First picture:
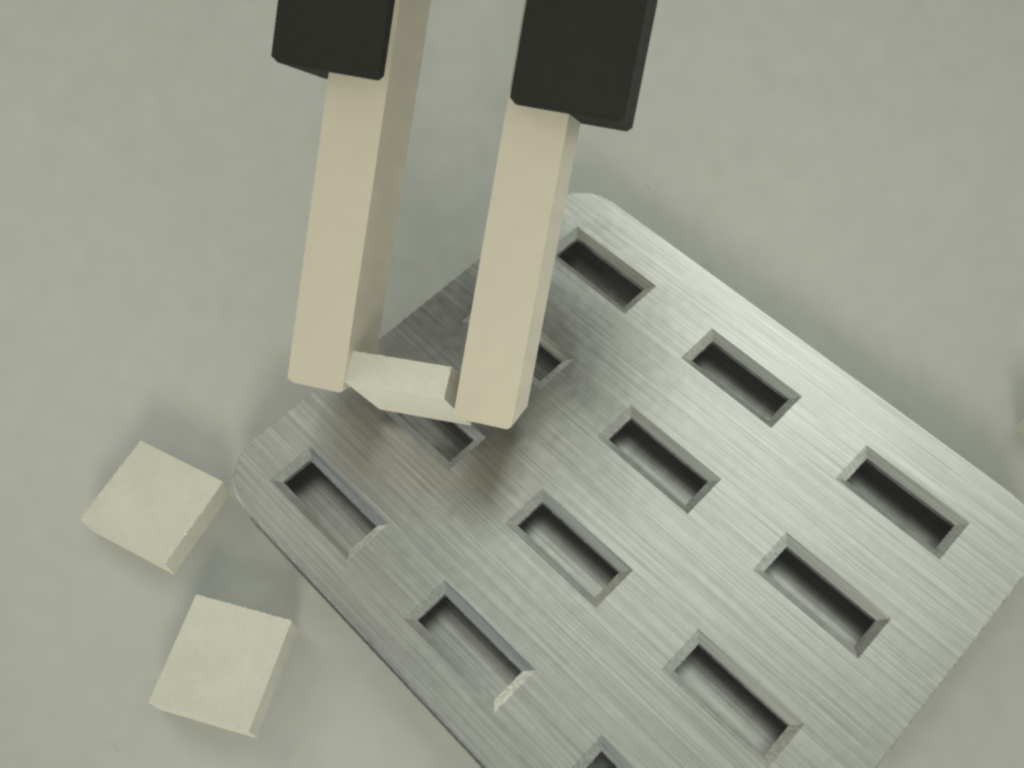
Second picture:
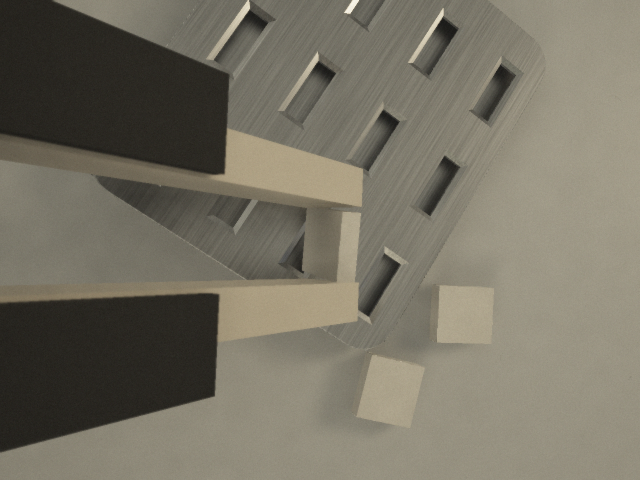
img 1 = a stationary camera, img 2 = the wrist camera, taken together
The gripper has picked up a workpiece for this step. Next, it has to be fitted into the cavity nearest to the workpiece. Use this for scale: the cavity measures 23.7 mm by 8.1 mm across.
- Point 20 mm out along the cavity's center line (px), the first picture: x=419, y=374
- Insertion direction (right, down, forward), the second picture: [-0.23, 0.02, 0.97]
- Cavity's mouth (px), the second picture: x=312, y=240
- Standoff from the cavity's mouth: 5.5 mm
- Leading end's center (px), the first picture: x=428, y=403

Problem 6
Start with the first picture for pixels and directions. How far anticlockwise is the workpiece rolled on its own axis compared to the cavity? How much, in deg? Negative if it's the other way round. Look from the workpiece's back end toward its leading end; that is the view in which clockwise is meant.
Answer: 31

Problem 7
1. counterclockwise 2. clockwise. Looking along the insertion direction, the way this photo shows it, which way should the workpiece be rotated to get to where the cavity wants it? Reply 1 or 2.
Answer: 2
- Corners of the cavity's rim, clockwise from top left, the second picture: x=320, y=207, x=338, y=220, x=303, y=274, x=285, y=261
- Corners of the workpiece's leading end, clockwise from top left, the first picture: x=387, y=381, x=477, y=396, x=470, y=425, x=379, y=409
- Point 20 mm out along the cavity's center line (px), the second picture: x=325, y=239
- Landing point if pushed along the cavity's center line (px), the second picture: x=309, y=239

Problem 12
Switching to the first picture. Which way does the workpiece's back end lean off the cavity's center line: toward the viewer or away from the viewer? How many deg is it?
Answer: 11° toward

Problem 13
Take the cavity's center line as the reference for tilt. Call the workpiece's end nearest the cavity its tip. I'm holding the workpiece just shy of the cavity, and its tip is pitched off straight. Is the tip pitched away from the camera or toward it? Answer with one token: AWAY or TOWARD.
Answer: AWAY
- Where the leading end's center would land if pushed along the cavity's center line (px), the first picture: x=430, y=414
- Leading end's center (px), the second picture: x=312, y=239

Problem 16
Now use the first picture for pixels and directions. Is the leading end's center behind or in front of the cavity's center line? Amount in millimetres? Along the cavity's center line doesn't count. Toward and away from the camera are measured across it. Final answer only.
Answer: 0.7 mm behind

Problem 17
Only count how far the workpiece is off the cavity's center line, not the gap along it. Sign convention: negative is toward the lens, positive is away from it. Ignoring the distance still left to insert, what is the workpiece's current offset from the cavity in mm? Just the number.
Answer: 0.7
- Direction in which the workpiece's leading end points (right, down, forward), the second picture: [-0.48, -0.12, 0.87]
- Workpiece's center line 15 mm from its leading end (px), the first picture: x=409, y=385
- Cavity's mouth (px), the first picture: x=427, y=417

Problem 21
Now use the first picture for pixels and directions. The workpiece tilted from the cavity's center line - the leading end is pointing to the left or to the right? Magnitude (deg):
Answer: 13° right

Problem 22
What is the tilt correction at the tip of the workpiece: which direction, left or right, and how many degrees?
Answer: Left, 13°
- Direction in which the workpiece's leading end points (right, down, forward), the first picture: [0.19, 0.27, 0.94]
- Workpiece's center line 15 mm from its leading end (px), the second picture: x=334, y=244

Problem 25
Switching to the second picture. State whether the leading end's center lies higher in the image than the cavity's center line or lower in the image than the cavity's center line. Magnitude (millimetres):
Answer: 0.5 mm higher

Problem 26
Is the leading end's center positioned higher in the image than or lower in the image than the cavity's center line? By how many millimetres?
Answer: 0.5 mm higher

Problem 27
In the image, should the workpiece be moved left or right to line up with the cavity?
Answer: Right
